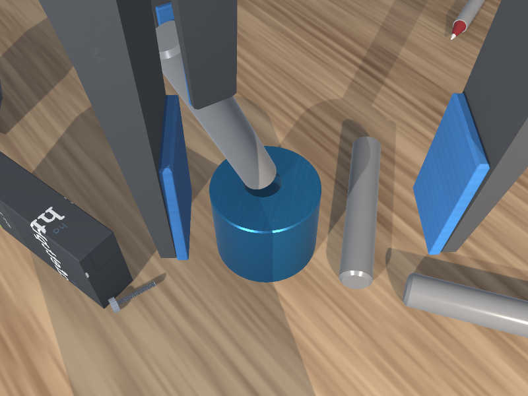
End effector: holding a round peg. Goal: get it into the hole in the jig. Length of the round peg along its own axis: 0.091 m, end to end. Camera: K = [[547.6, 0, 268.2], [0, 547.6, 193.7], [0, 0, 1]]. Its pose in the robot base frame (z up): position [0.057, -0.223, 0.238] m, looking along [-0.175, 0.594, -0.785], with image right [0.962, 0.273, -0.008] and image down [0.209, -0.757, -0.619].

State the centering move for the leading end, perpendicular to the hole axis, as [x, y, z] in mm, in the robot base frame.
[0.7, 0.6, 0.0]
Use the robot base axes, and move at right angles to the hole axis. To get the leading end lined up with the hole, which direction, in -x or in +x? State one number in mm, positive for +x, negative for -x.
0.7
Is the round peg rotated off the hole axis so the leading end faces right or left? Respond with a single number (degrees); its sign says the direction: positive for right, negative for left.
18
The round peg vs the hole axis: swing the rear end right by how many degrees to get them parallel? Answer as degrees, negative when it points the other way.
18
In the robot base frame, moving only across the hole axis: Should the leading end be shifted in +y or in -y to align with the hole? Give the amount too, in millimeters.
+y, 0.6 mm
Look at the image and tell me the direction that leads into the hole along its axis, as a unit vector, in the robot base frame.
[0.00, 0.00, -1.00]
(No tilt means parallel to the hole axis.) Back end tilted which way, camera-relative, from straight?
Toward the camera.
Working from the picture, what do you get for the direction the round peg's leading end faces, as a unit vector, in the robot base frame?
[0.25, 0.24, -0.94]
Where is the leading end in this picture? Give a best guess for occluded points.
[260, 175]
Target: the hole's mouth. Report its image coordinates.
[262, 182]
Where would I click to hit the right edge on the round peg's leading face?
[274, 172]
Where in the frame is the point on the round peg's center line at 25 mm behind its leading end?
[241, 146]
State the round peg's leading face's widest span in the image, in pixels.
28 px
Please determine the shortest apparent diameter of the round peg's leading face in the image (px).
23 px
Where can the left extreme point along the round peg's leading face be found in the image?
[247, 178]
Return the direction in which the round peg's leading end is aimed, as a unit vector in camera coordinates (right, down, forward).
[0.31, 0.45, 0.84]
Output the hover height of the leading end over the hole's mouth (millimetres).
5.2 mm
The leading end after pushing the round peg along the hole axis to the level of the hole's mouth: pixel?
[260, 182]
